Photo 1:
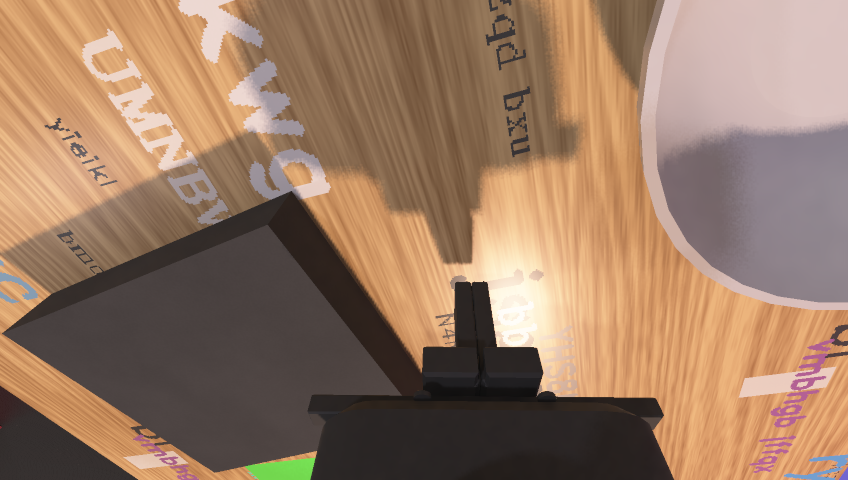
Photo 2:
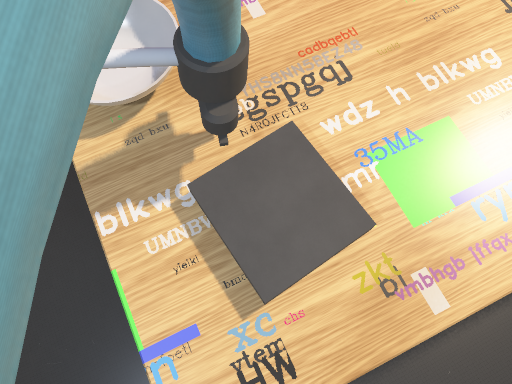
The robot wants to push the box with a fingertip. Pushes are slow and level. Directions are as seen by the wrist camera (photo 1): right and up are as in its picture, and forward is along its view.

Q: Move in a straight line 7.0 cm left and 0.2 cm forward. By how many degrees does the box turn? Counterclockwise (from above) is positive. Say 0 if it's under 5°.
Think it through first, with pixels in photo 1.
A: The push goes from (469, 297) to (296, 295).
In photo 1, it goes mostly left.
The center of mass is at (244, 362). Projected to the push's height, it's at (242, 367).
The push's line passes above the center of mass.
Pushing left, above the center of mass, turns it counterclockwise.
Answer: 11

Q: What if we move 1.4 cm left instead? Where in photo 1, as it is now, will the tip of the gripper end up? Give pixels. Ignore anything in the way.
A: (434, 297)

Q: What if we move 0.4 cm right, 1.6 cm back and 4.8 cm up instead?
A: (486, 168)
